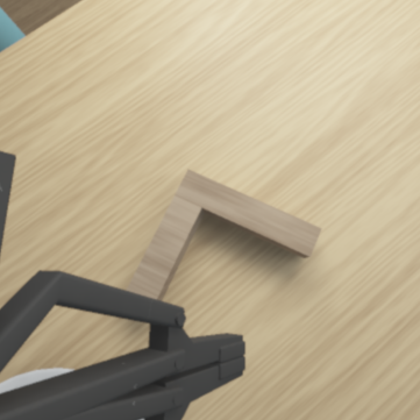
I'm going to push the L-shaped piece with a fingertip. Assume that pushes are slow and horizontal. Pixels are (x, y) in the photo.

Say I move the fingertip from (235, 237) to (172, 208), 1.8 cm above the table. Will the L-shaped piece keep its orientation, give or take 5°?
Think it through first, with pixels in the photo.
In the photo, it goes mostly left.
The center of mass is at (213, 229).
The push's line passes through the center of mass.
Pushing left, through the center of mass, slides it with almost no turn.
Answer: Yes
